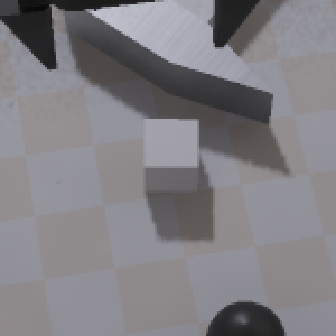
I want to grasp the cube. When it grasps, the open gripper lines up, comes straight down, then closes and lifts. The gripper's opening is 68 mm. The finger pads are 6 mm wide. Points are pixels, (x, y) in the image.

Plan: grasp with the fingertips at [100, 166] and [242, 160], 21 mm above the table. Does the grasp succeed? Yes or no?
Yes
